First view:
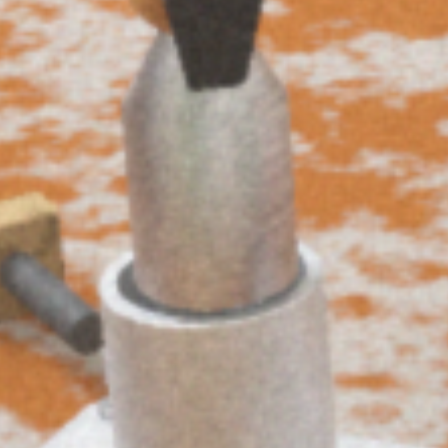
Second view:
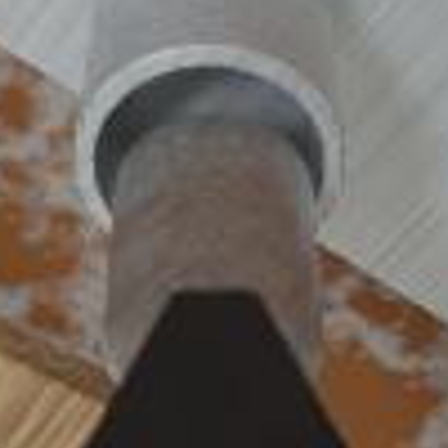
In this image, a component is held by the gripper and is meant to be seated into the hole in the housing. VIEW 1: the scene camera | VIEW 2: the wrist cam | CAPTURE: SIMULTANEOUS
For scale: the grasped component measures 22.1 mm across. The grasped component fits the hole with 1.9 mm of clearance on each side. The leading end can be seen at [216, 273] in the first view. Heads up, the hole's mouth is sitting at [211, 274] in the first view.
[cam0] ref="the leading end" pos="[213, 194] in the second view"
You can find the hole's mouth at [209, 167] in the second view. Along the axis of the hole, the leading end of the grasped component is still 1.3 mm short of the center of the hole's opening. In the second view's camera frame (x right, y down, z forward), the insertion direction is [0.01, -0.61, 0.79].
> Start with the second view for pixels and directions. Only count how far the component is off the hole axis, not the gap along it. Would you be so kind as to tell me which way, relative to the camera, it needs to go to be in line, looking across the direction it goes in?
Toward the camera
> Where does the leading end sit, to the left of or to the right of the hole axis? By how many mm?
right, 1 mm
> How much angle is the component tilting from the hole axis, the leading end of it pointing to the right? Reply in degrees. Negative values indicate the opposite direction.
-1
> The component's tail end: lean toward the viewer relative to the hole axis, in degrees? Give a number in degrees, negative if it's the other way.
-2
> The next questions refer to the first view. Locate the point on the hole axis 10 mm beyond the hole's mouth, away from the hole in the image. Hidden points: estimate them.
[205, 206]
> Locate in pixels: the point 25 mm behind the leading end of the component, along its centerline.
[204, 103]
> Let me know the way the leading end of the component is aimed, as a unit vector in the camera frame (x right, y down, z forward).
[0.05, 0.96, 0.27]
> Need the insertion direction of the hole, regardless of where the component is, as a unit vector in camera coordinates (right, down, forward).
[0.07, 0.97, 0.24]
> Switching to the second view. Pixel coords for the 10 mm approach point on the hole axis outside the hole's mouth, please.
[208, 218]
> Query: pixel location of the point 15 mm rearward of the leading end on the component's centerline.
[213, 279]
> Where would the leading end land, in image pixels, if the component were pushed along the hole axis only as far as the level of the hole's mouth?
[213, 187]
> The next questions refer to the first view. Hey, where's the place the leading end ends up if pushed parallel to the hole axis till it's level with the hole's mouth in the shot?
[217, 282]
